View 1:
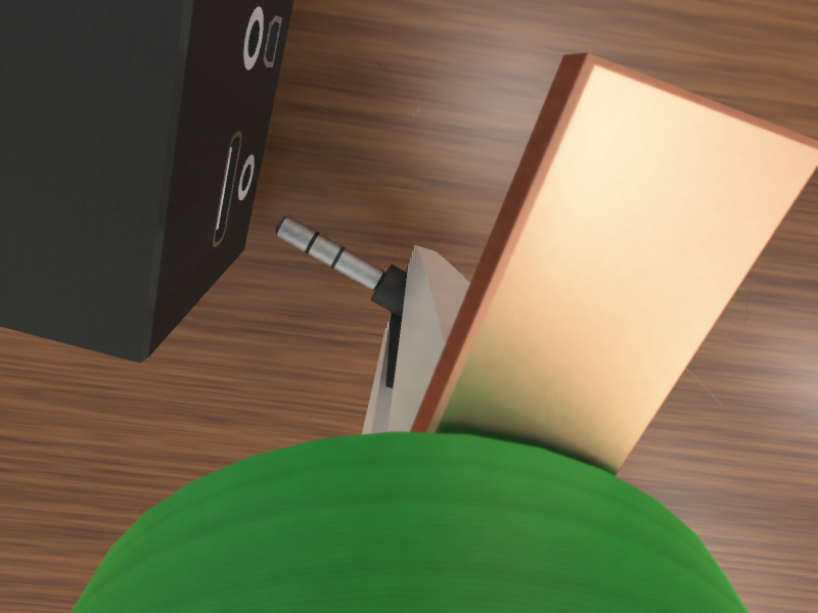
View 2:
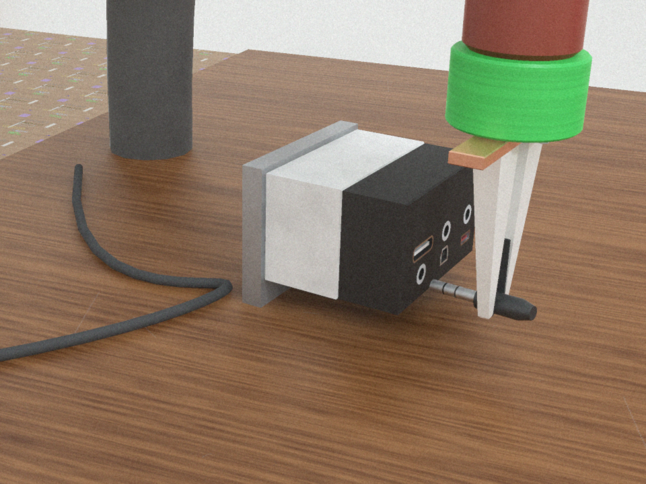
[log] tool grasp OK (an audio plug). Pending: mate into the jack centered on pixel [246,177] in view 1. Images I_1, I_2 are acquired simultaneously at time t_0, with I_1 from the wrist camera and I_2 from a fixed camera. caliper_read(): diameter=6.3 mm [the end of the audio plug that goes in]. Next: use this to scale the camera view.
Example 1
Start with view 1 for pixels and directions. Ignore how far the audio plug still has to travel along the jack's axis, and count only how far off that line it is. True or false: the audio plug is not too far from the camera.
False
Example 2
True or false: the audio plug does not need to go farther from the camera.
True
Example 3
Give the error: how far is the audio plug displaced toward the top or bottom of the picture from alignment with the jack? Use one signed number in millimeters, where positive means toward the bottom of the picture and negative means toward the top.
+8.6 mm
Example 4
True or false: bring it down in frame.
False
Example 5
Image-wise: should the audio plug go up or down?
Up
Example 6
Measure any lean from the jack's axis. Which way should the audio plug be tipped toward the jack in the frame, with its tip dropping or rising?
dropping
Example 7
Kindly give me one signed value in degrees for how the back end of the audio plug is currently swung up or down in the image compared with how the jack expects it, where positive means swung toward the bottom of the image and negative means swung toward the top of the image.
+13°
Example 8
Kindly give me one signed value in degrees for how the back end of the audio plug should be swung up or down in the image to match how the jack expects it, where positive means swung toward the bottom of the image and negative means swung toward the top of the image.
-13°
